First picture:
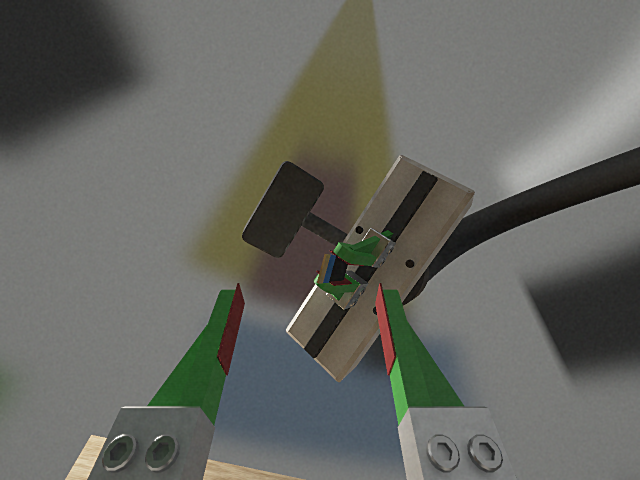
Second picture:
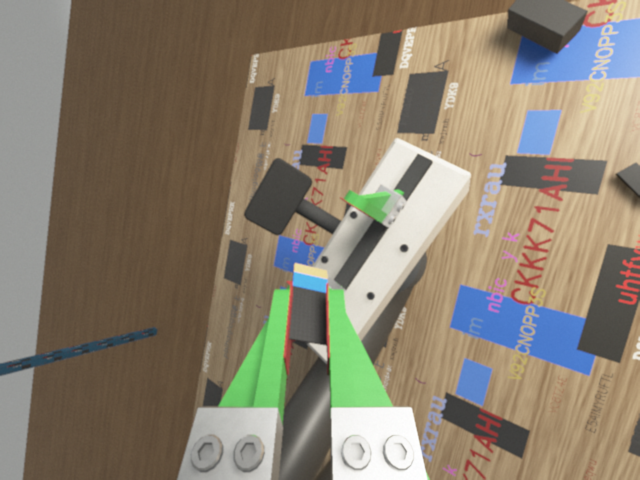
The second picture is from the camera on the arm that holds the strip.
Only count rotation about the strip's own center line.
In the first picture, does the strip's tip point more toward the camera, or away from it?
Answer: Toward

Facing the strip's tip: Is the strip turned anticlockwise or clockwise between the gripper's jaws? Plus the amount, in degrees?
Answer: Anticlockwise, 19°
